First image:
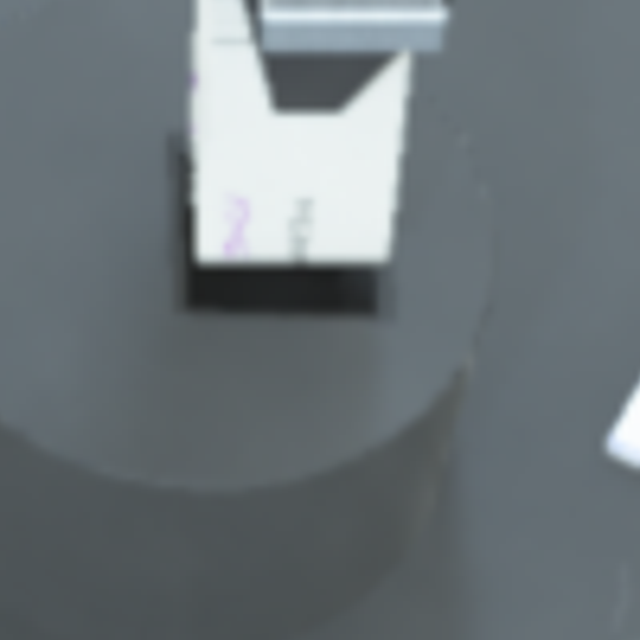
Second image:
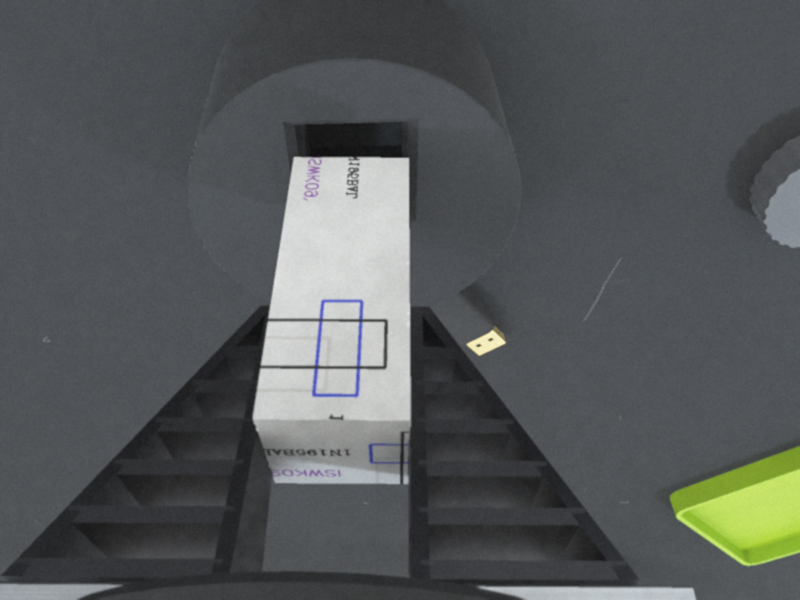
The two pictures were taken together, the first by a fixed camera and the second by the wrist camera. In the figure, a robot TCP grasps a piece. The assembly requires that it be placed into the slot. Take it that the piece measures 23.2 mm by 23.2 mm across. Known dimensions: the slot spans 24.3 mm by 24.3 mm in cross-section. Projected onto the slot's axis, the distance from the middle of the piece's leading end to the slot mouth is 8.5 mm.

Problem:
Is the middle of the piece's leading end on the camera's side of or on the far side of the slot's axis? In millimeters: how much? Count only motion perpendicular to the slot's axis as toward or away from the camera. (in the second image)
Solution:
Far side, 0.1 mm
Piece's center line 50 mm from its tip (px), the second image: [340, 403]
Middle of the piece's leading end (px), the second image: [354, 199]
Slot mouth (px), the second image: [354, 175]
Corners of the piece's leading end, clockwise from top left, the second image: [293, 156], [408, 157], [407, 237], [306, 236]
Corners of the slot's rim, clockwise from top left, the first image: [182, 144], [369, 151], [381, 308], [188, 301]

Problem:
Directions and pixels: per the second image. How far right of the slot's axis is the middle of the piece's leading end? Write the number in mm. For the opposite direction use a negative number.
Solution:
-0.1
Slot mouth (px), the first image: [280, 225]

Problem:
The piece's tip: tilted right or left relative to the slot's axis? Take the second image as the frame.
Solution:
Right

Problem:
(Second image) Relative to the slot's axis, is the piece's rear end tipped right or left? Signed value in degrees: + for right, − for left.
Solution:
-3.0
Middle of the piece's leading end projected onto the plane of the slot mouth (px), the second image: [353, 175]
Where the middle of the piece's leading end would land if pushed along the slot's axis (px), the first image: [279, 224]

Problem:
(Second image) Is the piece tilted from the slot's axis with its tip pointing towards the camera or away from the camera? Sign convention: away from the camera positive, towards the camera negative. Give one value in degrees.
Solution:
-4.1

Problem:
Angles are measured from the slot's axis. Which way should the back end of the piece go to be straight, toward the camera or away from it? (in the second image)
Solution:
Toward the camera, by 4.1°.
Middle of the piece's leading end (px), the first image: [288, 185]
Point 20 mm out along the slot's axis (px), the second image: [354, 235]
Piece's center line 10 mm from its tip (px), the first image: [292, 135]
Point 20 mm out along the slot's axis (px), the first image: [300, 131]
